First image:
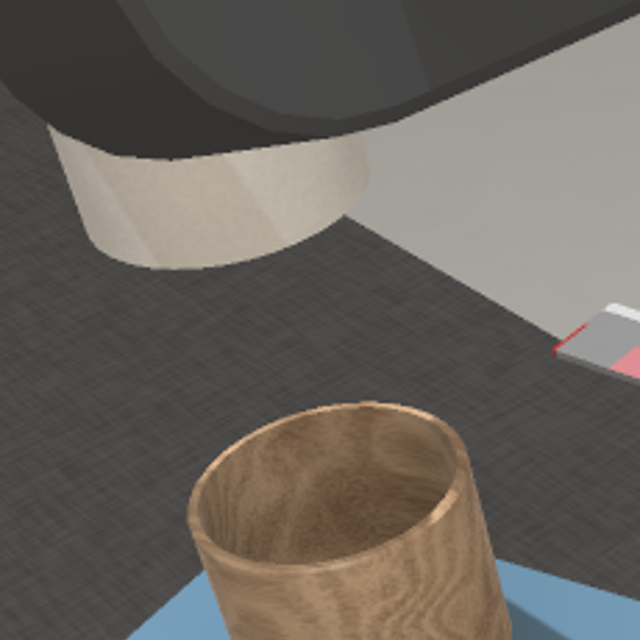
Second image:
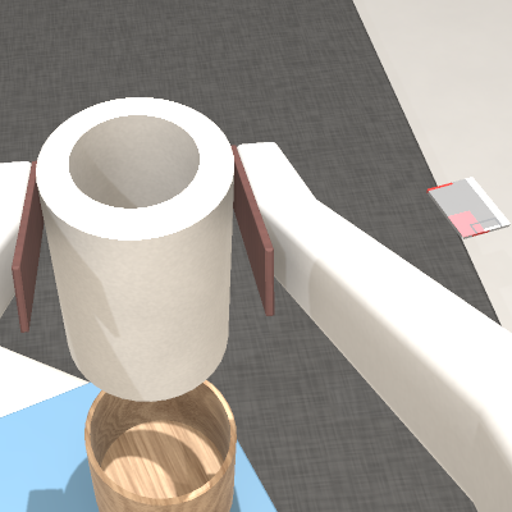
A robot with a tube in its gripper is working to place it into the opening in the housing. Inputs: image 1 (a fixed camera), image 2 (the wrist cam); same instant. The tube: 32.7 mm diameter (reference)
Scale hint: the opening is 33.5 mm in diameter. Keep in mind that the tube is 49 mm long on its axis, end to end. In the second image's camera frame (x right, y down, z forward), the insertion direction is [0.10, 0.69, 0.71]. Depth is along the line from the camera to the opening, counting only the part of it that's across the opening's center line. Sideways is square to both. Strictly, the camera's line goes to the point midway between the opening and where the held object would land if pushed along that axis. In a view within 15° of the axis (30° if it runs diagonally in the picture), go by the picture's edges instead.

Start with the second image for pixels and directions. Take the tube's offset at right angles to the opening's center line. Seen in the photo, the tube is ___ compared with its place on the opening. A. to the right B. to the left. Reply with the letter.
B
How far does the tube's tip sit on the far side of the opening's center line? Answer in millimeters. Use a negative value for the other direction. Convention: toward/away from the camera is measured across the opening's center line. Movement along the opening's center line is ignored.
-0.2
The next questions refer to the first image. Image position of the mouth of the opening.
[328, 482]
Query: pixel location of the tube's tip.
[228, 193]
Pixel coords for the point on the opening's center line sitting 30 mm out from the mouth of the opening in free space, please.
[266, 283]
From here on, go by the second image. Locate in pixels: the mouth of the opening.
[159, 430]
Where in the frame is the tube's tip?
[146, 329]
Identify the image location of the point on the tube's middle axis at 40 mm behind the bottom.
[136, 197]
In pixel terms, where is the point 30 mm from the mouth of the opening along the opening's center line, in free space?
[154, 362]
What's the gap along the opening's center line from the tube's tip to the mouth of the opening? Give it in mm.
42.8 mm
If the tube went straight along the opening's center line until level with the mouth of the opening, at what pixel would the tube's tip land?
[154, 431]
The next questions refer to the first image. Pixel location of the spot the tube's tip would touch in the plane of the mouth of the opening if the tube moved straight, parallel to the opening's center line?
[321, 486]
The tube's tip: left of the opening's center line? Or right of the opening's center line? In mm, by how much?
Left, 1.0 mm
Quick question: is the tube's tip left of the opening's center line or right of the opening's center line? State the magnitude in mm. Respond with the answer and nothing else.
Left, 1.0 mm
